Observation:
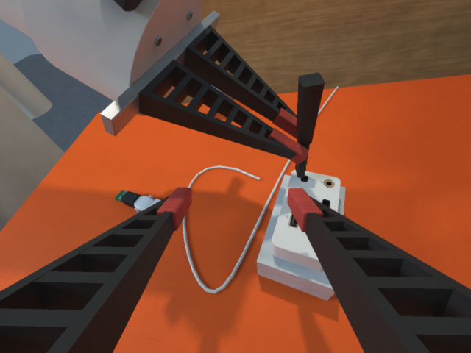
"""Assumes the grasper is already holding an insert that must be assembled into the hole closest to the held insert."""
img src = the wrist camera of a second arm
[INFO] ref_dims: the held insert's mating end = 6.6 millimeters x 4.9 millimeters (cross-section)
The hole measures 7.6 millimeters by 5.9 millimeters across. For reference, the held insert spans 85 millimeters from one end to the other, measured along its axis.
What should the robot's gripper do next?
Swing the insert's top 5 degrees away from the camera, pivoting on its lower end. Roll it 23 degrees clockwise, as seen from its top. Move the insert 4.5 mm right. Then guide it straight in.
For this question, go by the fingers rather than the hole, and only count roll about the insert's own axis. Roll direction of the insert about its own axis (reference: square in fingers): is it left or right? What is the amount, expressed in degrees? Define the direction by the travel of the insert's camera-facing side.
Unclear from this view: probably between 13 degrees left and 28 degrees right. I'd look again from closer, or from another side.
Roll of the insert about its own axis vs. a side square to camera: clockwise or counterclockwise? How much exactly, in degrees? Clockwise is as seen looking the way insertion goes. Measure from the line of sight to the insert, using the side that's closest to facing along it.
Can't tell exactly from this view: probably between 12 degrees counterclockwise and 52 degrees counterclockwise. I'd look again from closer, or from another side.
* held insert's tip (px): (299, 175)
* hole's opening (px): (304, 178)
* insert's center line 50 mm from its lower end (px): (305, 130)
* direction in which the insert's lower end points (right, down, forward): [0.17, 0.59, 0.79]
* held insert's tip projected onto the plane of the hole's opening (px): (299, 177)
